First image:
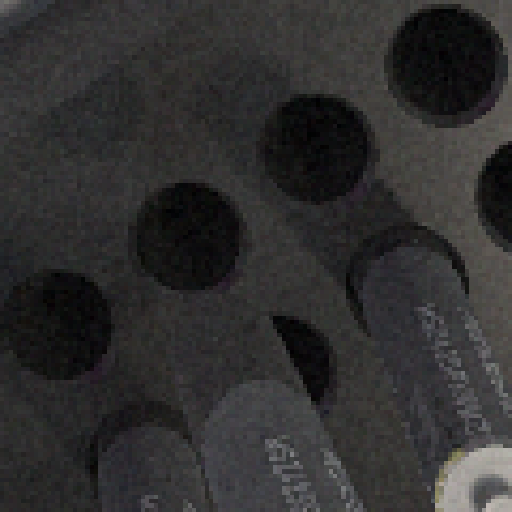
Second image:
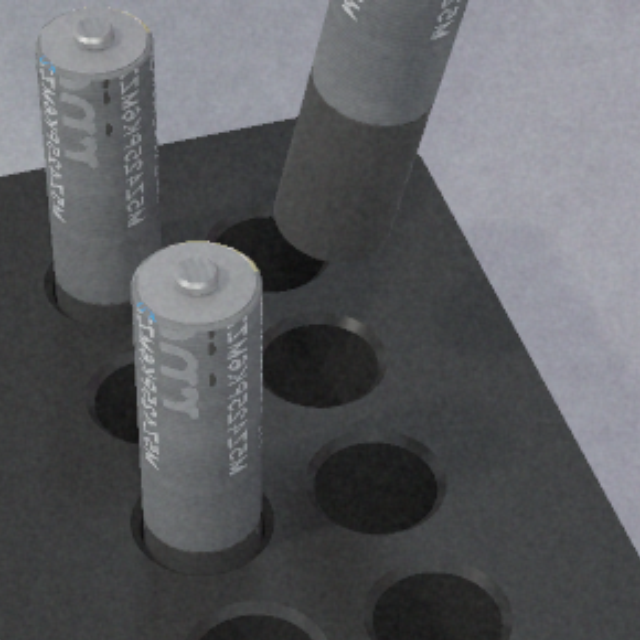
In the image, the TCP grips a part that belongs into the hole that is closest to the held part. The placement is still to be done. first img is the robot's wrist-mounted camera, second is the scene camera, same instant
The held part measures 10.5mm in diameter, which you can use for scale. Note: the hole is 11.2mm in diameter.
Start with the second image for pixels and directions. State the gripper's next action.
Swing the part's tail end 10° to the left and 5° further from the camera, pivoting on its tip. Move the part 1 mm to the left and 1 mm further from the camera. Then guide it straight in.
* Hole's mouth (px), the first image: (188, 242)
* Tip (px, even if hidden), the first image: (224, 354)
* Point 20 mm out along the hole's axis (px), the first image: (216, 376)
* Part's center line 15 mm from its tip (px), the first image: (259, 438)
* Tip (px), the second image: (331, 220)
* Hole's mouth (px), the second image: (319, 359)
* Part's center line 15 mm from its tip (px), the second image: (368, 97)
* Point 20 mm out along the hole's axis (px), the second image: (325, 196)
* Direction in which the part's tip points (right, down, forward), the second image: [-0.16, 0.55, 0.82]
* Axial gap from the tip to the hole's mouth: 18 mm
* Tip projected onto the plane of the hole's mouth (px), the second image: (325, 368)
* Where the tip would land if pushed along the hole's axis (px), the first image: (198, 233)
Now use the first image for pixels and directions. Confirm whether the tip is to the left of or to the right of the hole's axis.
Right
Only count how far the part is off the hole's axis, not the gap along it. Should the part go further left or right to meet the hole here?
left
